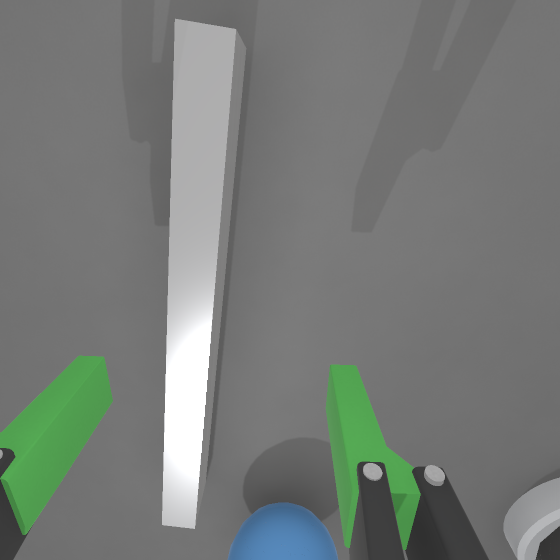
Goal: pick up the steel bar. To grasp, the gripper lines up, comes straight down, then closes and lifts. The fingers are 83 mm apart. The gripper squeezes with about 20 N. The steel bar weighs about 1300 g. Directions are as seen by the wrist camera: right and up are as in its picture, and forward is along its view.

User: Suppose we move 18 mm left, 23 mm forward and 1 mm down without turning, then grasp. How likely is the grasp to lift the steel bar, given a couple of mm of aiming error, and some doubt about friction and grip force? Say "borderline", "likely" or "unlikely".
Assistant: unlikely
